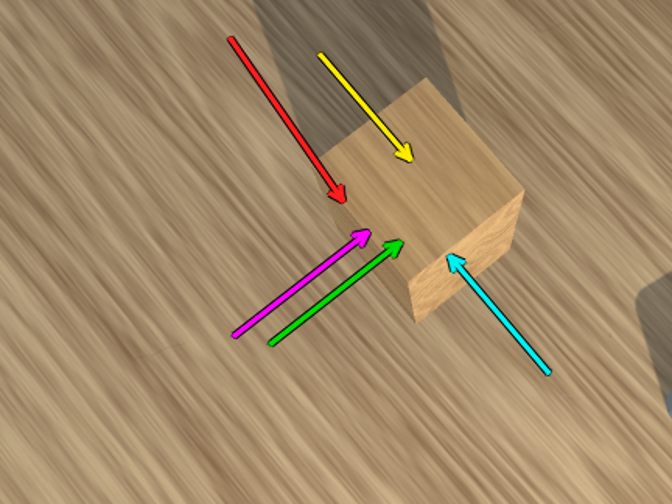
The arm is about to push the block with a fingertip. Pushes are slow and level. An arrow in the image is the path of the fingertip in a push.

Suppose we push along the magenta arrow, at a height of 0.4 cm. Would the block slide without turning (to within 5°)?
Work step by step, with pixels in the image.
The push goes from (234, 335) to (367, 232).
In the image, it goes mostly right.
The center of mass is at (420, 211). Projected to the push's height, it's at (422, 235).
The push's line passes above the center of mass.
Pushing right, above the center of mass, turns it clockwise.
Answer: No
